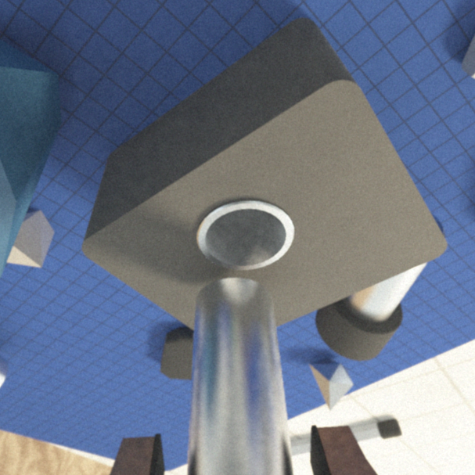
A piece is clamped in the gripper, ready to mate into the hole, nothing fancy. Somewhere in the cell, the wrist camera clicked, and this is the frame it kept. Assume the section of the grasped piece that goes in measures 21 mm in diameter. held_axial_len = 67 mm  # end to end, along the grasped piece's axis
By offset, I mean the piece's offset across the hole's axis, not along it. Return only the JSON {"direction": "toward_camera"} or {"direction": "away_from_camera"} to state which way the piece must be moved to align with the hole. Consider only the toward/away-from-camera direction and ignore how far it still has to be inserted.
{"direction": "toward_camera"}

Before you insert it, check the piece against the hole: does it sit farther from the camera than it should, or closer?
Farther

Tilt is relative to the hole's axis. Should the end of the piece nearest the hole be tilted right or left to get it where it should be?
left

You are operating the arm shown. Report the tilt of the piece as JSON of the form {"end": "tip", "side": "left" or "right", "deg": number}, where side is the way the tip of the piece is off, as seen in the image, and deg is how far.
{"end": "tip", "side": "right", "deg": 2}

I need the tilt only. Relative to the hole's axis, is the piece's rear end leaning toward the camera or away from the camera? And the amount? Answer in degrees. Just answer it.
0°

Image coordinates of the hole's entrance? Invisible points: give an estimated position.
[245, 239]

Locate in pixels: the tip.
[233, 299]

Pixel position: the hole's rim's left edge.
[205, 242]

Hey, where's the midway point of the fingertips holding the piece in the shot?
[236, 447]

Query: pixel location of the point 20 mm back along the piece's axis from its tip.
[236, 369]

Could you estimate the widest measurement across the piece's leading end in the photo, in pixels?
68

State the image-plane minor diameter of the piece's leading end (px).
41

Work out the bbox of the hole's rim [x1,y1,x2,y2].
[205, 208, 286, 265]

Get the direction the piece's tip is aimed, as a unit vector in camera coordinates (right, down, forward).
[0.00, -0.64, 0.77]

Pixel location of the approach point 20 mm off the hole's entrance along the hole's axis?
[253, 303]

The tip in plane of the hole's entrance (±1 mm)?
no

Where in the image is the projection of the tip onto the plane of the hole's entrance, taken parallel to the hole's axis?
[232, 279]

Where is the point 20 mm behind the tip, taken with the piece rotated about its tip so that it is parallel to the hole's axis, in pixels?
[239, 369]
